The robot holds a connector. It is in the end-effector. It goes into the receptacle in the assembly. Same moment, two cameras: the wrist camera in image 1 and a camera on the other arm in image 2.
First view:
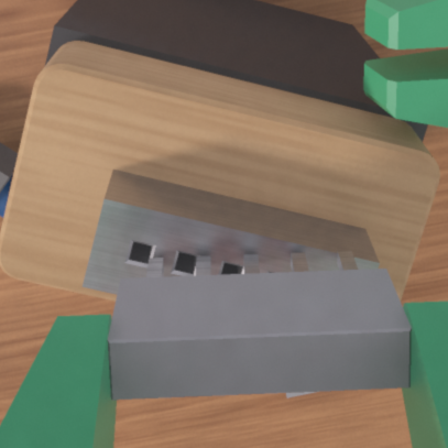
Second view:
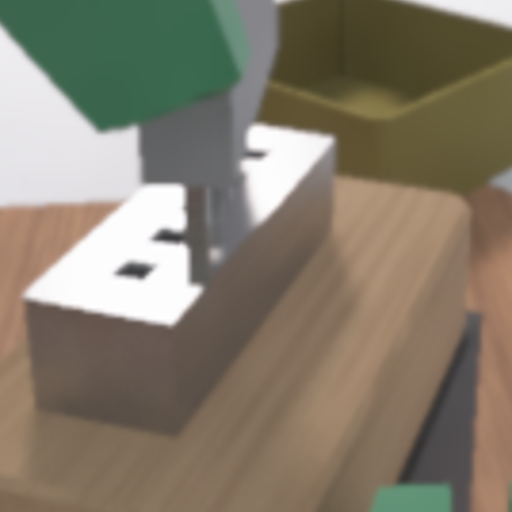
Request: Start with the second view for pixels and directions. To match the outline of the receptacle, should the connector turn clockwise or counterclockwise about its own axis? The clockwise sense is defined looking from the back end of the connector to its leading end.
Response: Clockwise
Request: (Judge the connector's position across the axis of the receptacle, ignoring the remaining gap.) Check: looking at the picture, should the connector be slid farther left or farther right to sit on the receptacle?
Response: Farther left
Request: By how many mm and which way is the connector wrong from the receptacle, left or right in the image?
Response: 2.4 mm right
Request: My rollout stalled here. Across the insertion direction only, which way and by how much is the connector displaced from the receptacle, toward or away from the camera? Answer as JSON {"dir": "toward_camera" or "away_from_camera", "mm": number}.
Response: {"dir": "toward_camera", "mm": 3.8}
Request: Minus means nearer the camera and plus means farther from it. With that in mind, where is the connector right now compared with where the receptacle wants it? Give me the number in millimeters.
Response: -3.8 mm
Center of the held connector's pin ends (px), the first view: (250, 260)
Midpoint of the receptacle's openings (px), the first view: (231, 275)
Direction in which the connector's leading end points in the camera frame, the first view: [-0.03, -0.20, 0.98]
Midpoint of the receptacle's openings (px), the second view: (200, 205)
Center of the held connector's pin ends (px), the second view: (221, 211)
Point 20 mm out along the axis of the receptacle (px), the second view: (194, 47)
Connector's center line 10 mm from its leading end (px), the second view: (219, 132)
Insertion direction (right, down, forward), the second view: [-0.04, 0.93, 0.36]
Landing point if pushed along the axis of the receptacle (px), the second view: (221, 219)
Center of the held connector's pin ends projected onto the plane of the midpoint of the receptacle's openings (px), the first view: (250, 258)
